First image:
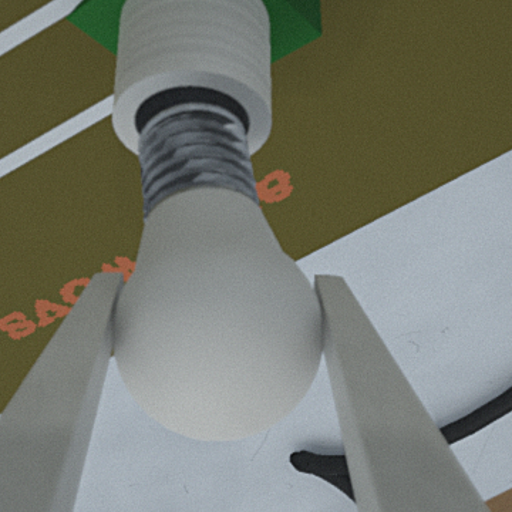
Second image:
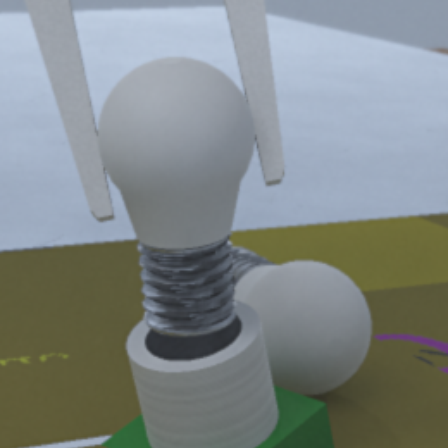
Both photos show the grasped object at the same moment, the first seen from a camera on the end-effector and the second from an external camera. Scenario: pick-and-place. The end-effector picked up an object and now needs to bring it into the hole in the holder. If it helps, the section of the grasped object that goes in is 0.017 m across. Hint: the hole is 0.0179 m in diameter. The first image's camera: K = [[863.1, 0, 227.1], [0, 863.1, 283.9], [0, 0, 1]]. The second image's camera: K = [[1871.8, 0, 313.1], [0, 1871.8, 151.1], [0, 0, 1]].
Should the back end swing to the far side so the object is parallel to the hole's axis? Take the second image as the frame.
no
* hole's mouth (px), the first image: (192, 124)
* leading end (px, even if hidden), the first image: (192, 140)
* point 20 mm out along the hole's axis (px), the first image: (188, 235)
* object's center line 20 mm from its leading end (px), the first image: (206, 244)
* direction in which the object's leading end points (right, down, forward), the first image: [-0.12, -0.82, 0.56]
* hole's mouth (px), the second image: (193, 333)
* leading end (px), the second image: (190, 319)
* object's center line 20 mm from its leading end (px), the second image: (182, 215)
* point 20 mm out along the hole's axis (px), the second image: (172, 238)
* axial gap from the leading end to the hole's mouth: 3.1 mm
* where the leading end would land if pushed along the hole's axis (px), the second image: (193, 333)
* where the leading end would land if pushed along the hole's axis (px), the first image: (192, 124)
